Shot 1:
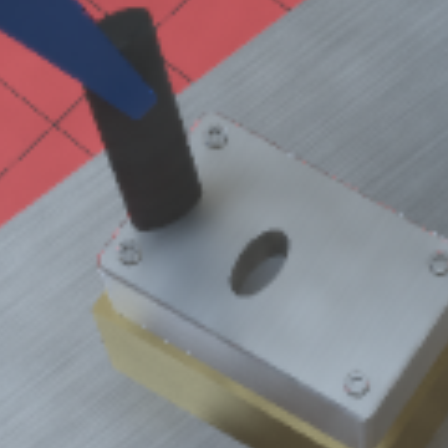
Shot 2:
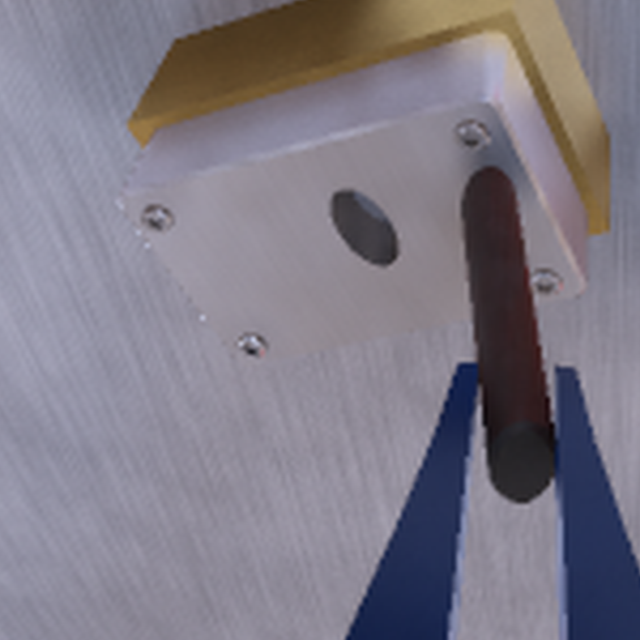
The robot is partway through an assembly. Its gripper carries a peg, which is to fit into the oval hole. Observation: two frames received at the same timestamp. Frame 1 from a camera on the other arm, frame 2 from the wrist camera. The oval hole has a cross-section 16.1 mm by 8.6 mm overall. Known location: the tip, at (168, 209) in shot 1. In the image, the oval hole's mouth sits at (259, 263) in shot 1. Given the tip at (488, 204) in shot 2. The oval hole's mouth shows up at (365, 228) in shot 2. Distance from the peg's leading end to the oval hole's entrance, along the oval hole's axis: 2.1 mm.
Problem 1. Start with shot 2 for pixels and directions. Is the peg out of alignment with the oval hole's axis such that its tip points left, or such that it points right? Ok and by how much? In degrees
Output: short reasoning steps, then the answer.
Tip at (488, 204)
30 mm back along its center line: (511, 372)
If it were straight, that would be at (466, 368)
The difference has a component of 44.2 px right
At about 8.25 px/mm, that's 44.2 / 8.25 = 5.4 mm
Its rear end leans asin(5.4 / 30) = 10° that way, so its tip points left
Final answer: 10 degrees left
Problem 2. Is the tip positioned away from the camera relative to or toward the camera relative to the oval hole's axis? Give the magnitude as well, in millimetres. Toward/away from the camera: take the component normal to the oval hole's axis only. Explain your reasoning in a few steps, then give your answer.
Shot 2: tip at (488, 204), oval hole at (365, 228)
Shot 1: tip at (168, 209), oval hole at (259, 263)
Let g be the gap along the axis, d the offset away from shot 2's camera, and s the offset to the right in shot 2
s ≈ 16.9 mm
In shot 2 it looks -7.6 mm out along the axis: 0.7 g + 0.72 d - 0.05 s = -7.6
In shot 1 it looks -15.5 mm across the axis (right is positive): 0.96 d - 0.26 s = -15.5
Solving: g = 2.2 mm, d = -11.6 mm
Final answer: 11.6 mm toward
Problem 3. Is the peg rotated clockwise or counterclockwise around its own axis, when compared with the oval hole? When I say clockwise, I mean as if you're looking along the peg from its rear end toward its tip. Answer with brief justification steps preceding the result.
Across its tip, its midline runs from (465, 205) to (511, 202)
Matched to the oval hole, that would run from (467, 211) to (509, 196)
So it's rolled about 22° clockwise
Final answer: clockwise
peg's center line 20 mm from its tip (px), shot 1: (143, 133)
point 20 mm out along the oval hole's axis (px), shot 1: (249, 204)
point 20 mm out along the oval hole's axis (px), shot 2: (339, 329)
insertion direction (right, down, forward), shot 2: [0.09, -0.61, 0.78]
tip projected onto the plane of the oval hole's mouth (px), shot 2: (489, 194)
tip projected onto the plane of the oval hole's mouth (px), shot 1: (169, 215)
